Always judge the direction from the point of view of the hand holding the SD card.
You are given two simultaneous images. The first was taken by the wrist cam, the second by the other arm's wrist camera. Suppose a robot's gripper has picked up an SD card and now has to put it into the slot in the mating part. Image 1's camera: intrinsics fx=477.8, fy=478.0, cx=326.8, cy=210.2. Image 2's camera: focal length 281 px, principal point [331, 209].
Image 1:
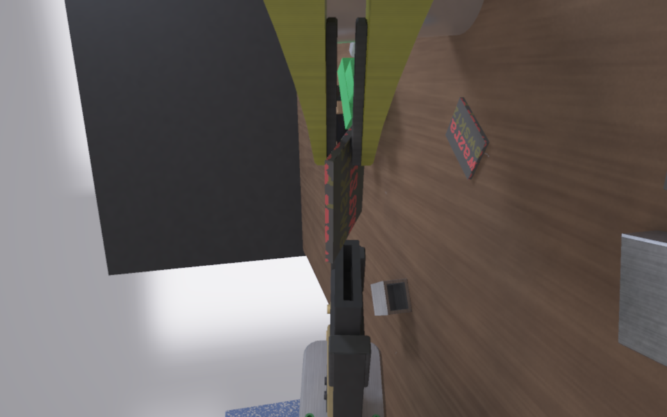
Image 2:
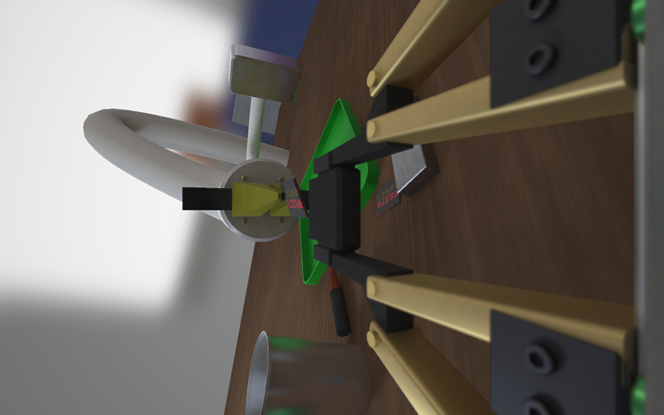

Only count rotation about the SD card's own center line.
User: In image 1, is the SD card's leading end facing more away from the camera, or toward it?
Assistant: away

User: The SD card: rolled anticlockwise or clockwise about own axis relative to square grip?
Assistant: clockwise

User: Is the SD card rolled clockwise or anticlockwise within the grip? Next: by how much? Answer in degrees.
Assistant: clockwise, 20.7 deg
